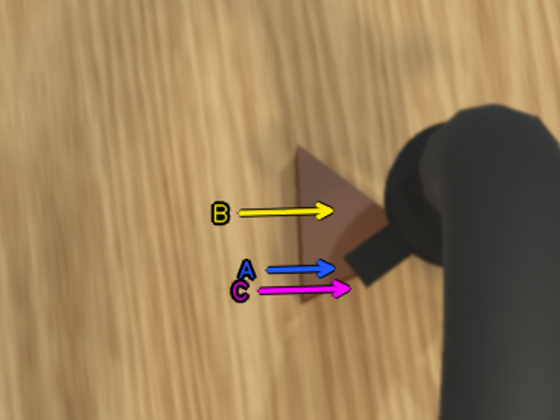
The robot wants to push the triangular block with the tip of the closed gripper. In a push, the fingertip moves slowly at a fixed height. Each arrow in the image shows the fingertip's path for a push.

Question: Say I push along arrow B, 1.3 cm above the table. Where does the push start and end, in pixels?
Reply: From (240, 213) to (330, 210)

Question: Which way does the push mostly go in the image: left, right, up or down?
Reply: right

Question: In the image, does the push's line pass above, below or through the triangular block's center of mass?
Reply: Above it

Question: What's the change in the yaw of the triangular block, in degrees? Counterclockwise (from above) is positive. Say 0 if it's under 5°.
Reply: -30
